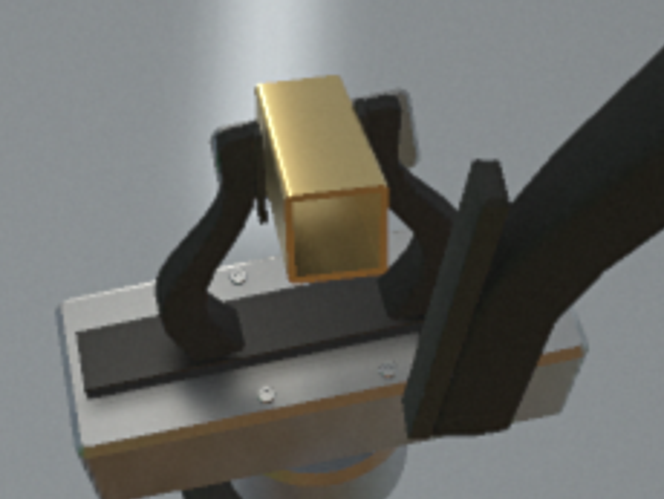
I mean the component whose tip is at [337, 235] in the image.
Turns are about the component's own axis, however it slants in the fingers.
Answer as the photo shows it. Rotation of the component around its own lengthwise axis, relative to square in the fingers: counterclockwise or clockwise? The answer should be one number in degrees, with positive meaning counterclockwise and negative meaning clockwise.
-4
